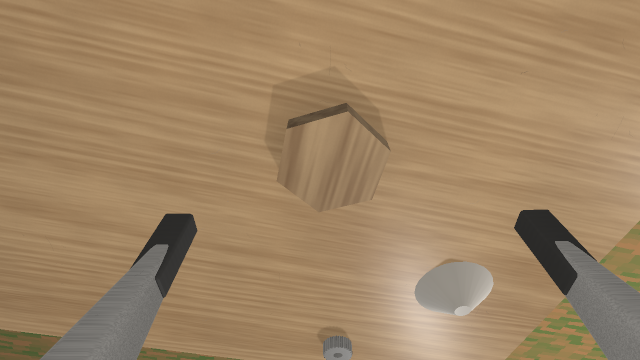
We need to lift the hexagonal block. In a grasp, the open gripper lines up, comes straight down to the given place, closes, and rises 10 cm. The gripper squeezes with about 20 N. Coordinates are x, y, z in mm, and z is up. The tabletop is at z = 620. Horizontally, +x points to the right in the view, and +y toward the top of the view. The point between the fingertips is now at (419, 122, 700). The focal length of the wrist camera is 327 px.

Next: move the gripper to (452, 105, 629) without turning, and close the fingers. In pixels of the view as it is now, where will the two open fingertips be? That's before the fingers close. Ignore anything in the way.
(302, 163) and (500, 160)

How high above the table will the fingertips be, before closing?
9 mm

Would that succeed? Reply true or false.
false

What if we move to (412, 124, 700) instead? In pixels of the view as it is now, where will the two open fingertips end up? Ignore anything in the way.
(172, 217) and (495, 214)

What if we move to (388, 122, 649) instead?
(164, 152) and (394, 149)

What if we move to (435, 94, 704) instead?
(248, 285) and (538, 283)

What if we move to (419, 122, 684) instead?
(210, 194) and (494, 191)

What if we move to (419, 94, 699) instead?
(211, 274) and (491, 272)

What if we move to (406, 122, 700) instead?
(156, 222) and (476, 219)

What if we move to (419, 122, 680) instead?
(212, 189) and (490, 186)
